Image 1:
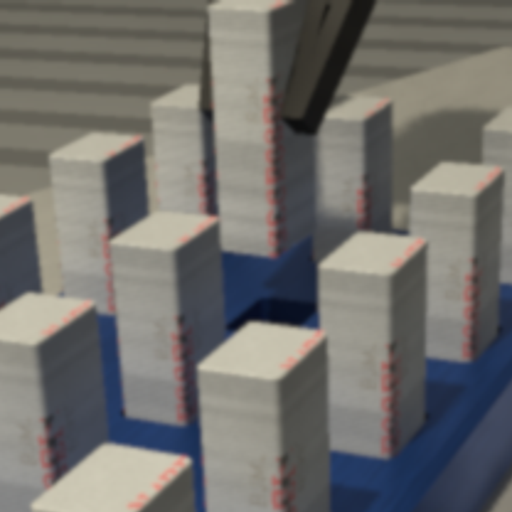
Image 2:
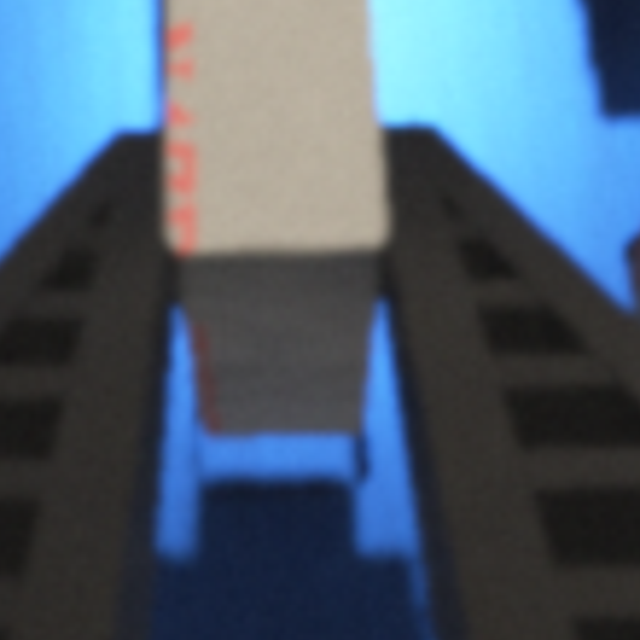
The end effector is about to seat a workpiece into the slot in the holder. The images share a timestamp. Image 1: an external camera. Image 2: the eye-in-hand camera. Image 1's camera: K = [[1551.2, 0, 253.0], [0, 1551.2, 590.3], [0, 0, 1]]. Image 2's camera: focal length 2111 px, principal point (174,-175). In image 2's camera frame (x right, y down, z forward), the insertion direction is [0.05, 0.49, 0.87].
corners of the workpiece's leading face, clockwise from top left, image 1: (218,250), (261,223), (317,230), (276,258)

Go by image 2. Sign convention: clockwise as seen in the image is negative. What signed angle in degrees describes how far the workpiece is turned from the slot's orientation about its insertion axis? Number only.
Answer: -3

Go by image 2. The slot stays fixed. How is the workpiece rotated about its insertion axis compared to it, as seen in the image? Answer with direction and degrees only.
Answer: clockwise 3 degrees
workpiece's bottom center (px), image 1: (268,240)
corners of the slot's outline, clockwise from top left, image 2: (182,270), (347,256), (373,489), (199,503)
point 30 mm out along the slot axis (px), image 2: (270,259)

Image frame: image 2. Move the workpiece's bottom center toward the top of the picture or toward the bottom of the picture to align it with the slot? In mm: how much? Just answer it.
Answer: 0.2 mm down
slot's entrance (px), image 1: (274,316)
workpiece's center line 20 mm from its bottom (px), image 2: (276,233)
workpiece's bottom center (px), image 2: (279,321)
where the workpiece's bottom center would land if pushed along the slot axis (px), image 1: (271,316)
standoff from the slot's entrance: 14.8 mm
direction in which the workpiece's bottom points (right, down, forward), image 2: [0.05, 0.49, 0.87]
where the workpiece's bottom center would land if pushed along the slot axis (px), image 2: (281,374)

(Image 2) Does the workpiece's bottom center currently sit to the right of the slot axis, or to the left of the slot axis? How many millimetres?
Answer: 0.5 mm right
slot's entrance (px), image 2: (275,377)
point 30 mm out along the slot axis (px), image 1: (268,157)
